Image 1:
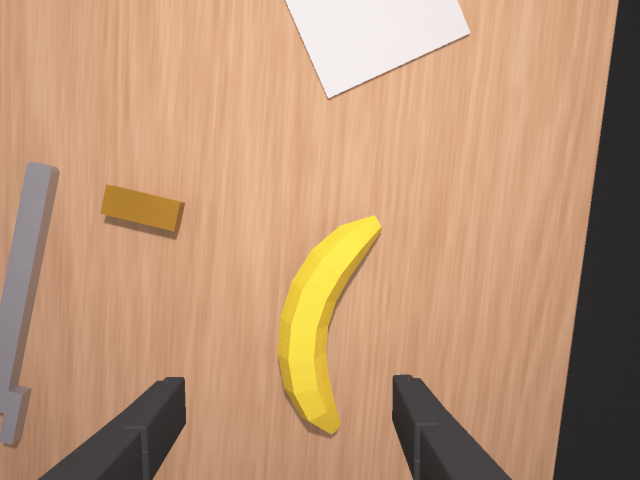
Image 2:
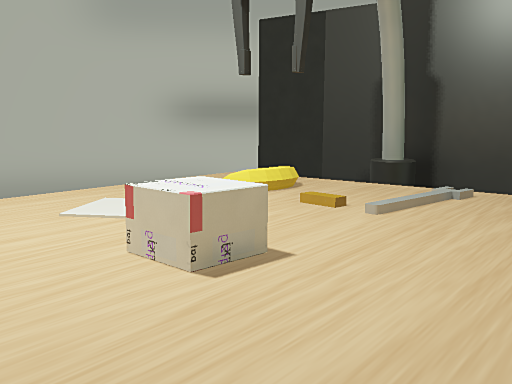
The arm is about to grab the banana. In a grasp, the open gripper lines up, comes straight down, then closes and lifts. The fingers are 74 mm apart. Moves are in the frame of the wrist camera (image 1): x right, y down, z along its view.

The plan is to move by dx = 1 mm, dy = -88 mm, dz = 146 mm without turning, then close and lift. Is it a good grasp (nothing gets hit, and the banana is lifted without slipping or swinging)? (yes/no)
no
